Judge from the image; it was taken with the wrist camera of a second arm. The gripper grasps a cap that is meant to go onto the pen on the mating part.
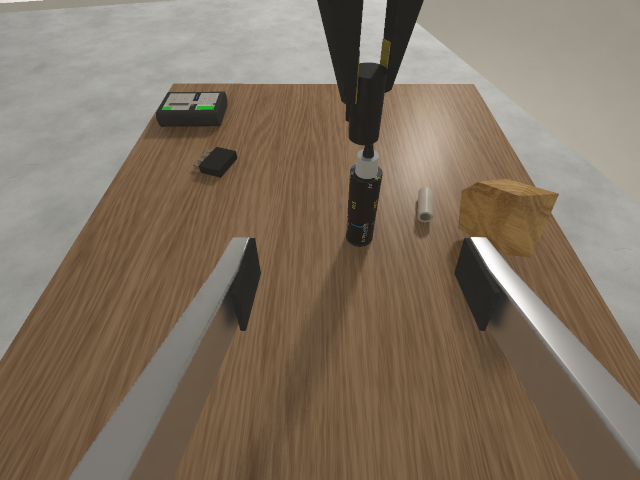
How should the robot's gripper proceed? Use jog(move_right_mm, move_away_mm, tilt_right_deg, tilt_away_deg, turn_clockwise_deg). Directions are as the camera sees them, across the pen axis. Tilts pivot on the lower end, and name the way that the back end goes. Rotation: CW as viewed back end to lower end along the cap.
jog(4.1, 3.8, 0, 0, 0)
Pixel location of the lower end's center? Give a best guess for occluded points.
(363, 136)
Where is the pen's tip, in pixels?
(369, 142)
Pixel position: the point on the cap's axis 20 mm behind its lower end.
(366, 105)
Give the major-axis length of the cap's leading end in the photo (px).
30
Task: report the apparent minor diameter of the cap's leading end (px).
17
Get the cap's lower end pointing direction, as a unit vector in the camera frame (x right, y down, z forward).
[-0.01, 0.64, 0.77]
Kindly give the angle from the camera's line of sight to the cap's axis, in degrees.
56
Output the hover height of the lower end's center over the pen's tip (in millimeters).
6.7
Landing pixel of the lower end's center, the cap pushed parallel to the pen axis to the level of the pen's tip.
(362, 145)
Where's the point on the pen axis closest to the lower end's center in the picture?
(370, 133)
